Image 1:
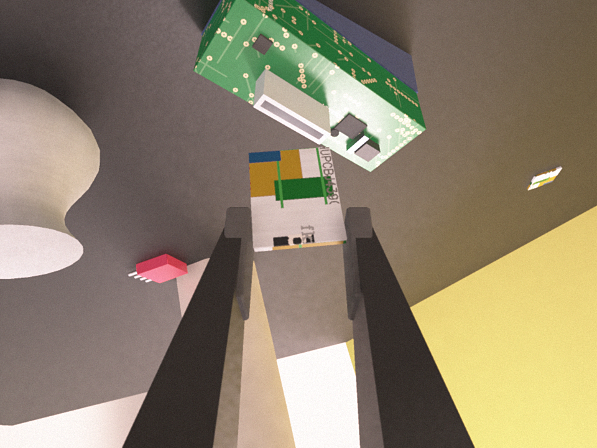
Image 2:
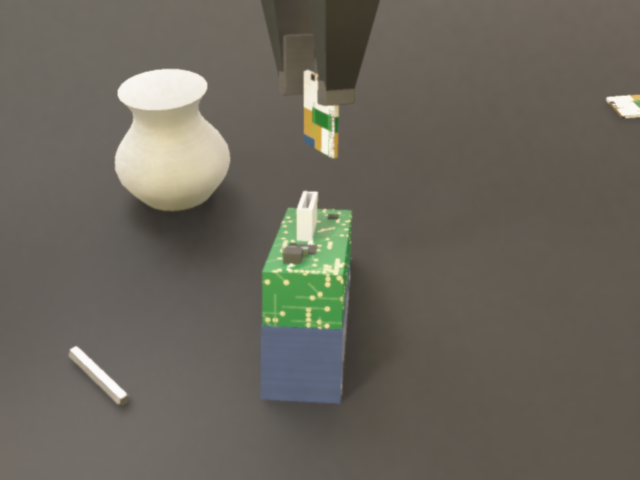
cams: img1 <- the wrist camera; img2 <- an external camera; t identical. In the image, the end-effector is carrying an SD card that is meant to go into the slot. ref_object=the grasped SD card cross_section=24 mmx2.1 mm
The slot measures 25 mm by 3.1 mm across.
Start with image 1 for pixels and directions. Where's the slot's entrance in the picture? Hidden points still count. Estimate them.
[293, 121]
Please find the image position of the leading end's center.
[289, 151]
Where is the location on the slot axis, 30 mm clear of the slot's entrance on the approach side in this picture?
[292, 188]
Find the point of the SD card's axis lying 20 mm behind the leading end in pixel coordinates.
[295, 207]
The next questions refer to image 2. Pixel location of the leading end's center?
[320, 150]
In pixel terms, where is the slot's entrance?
[307, 200]
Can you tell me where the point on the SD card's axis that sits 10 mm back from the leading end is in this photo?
[320, 127]
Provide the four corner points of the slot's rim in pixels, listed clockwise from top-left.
[306, 192], [313, 192], [308, 208], [301, 208]
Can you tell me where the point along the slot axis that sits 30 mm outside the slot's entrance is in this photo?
[308, 132]
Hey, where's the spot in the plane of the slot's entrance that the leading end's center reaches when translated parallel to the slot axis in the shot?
[319, 197]
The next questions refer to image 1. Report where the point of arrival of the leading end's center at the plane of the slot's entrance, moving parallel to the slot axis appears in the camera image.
[290, 105]
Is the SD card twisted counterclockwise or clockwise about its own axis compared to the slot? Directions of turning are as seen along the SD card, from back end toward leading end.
Counterclockwise
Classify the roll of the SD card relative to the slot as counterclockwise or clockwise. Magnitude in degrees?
37° counterclockwise
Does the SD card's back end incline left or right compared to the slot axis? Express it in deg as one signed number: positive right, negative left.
6
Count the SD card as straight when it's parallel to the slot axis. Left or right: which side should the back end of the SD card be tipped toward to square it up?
Left
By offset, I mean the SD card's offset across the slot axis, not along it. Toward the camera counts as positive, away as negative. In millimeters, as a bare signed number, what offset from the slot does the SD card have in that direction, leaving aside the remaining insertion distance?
6.7
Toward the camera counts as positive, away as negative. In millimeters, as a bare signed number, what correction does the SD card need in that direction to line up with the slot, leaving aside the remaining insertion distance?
-6.7
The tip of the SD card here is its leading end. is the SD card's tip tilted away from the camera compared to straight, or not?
no
